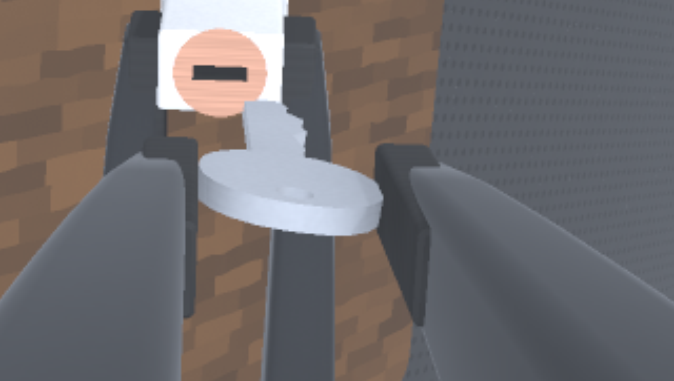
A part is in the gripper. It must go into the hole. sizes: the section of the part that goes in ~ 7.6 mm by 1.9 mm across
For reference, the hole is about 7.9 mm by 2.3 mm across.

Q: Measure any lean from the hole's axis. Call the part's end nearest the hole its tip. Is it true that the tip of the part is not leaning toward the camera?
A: Yes
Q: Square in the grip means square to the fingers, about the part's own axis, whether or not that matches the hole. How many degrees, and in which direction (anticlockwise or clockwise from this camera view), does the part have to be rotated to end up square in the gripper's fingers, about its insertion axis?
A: 7°, anticlockwise
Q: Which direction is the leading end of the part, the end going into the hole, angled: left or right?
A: left
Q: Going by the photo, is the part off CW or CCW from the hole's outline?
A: It's off 7° CW.
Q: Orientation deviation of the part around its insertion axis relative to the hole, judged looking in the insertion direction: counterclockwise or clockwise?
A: clockwise
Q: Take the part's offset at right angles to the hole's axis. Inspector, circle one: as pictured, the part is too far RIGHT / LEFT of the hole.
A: Right
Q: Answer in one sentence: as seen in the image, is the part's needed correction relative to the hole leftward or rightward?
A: Its needed correction is leftward.
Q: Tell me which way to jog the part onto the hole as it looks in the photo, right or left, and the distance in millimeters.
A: Left, 7.2 millimeters
